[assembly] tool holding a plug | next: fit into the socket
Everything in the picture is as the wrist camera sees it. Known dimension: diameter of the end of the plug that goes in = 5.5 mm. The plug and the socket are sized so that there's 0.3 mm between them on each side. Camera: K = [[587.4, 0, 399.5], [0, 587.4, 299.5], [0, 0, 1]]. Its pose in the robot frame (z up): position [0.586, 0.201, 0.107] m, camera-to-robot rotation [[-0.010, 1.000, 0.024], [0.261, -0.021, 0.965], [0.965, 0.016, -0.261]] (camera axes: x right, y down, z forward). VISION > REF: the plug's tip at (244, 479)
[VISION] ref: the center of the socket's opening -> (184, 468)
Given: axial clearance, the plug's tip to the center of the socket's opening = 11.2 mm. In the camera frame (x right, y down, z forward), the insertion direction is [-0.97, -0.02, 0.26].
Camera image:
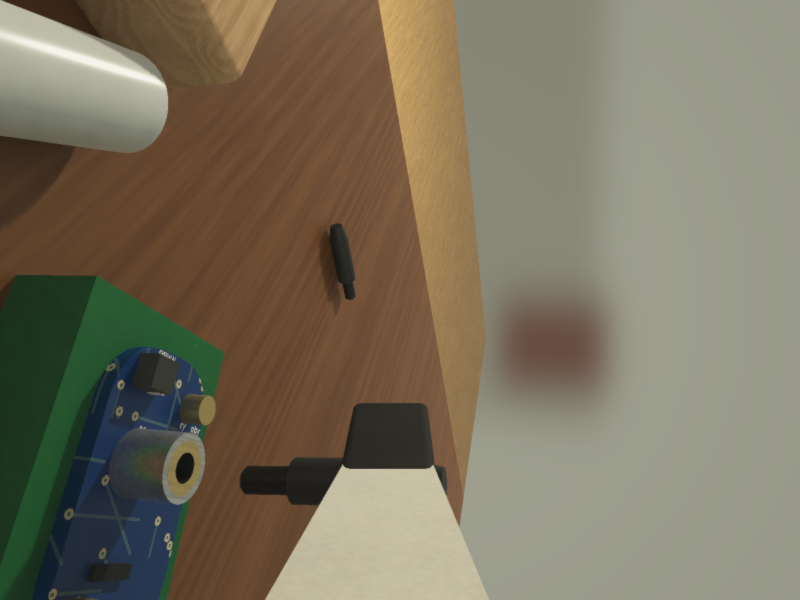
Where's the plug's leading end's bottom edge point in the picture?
(243, 489)
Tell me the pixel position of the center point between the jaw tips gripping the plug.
(390, 472)
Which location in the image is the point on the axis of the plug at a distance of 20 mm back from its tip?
(339, 481)
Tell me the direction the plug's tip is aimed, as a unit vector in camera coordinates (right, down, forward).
[-0.97, 0.05, 0.23]
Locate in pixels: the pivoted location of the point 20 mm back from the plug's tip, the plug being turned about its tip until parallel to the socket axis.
(338, 489)
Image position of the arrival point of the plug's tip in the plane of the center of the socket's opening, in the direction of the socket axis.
(195, 474)
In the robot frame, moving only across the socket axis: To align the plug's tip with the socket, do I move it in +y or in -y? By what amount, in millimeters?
3.4 mm -y
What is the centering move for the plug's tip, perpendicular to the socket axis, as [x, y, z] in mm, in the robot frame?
[-2.4, -3.4, 0.0]
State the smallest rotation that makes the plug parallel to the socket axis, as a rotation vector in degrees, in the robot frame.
[2, 4, 0]
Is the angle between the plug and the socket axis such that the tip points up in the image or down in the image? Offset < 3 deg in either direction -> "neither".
Down
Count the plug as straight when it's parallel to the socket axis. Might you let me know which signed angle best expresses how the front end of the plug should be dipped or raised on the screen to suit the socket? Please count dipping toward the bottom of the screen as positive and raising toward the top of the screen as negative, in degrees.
-4°
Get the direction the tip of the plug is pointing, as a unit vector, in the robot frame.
[0.07, -0.03, -1.00]
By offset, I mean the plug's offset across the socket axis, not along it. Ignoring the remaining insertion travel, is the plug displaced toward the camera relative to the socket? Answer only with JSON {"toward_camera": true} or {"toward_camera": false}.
{"toward_camera": false}
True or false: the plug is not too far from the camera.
False
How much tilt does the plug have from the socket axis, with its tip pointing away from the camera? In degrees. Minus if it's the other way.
0
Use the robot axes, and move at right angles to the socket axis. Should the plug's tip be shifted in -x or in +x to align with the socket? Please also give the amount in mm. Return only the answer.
2.4 mm -x
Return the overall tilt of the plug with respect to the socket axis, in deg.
4
